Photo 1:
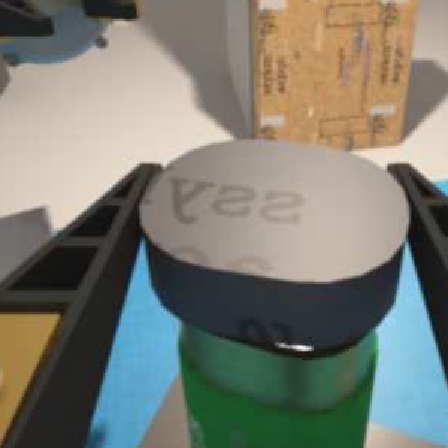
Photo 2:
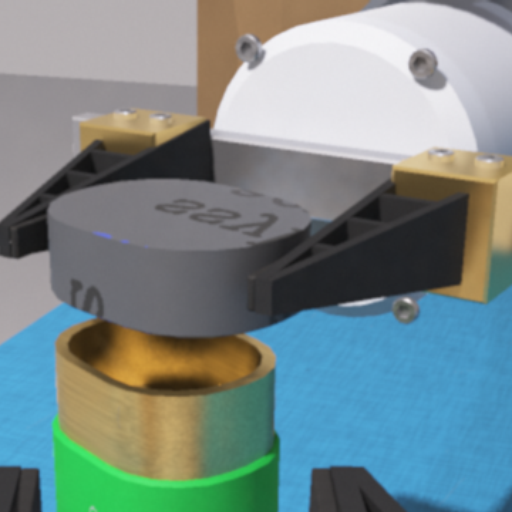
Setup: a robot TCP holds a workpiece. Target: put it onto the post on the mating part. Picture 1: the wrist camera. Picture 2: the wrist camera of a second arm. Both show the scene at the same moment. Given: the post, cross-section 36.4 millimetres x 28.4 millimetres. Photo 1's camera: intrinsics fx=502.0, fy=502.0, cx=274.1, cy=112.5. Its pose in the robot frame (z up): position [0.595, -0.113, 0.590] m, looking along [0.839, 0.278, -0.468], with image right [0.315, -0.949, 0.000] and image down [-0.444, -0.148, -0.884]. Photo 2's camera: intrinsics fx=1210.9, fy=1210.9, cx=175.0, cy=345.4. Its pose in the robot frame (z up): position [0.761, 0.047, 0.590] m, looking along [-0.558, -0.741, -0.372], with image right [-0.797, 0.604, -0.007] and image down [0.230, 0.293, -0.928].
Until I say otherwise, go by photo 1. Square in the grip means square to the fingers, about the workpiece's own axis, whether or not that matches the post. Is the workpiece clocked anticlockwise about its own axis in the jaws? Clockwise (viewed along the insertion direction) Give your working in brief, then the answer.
Across its lower end, its midline runs from (160, 240) to (398, 276)
Square in the fingers, that would run from (152, 258) to (396, 258)
So it's rolled about 12° clockwise
Answer: No
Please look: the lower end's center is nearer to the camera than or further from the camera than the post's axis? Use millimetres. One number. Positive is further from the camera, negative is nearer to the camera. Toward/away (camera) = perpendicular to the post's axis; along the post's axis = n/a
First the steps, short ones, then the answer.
Photo 1: lower end at (274, 258), post at (277, 281)
Photo 2: lower end at (177, 291), post at (163, 349)
Let g be the gap along the axis, d the offset away from photo 1's camera, and s the offset to the right in photo 1
s ≈ -0.6 mm
In photo 1 it looks 3.7 mm out along the axis: 0.69 g + 0.72 d = 3.7
In photo 2 it looks 8.9 mm out along the axis: 0.93 g - 0.31 d + 0.22 s = 8.9
Solving: g = 8.7 mm, d = -3.2 mm
Answer: -3.2
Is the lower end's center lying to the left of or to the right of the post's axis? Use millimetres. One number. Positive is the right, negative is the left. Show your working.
Lower end at (274, 258), post at (277, 281)
Gap along the axis ≈ 8.7 mm
Pushed straight on, it lands at (274, 295)
Its miss has a component of 3.3 px to the left
Scale that way ≈ 5.61 px/mm
Offset = 3.3 / 5.61 = 0.6 mm
Answer: -0.6
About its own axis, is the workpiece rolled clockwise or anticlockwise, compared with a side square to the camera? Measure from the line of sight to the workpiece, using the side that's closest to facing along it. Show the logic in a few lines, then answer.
Across its lower end, its midline runs from (160, 240) to (398, 276)
Square to the camera, that would run from (152, 258) to (396, 258)
So it's rolled about 12° clockwise
Answer: Clockwise
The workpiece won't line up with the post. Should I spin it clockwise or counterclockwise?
Spin it 7° clockwise.
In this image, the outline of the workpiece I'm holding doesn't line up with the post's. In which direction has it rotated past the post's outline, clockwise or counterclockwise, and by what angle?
Counterclockwise, 7°.
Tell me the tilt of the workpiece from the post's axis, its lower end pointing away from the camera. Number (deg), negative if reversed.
0
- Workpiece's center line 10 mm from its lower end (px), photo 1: (274, 210)
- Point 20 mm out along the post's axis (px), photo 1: (278, 191)
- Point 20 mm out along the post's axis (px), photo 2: (162, 224)
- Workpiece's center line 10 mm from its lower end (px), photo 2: (177, 228)
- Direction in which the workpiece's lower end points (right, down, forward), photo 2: [0.01, 0.93, 0.37]
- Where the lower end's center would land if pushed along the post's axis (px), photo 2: (178, 344)
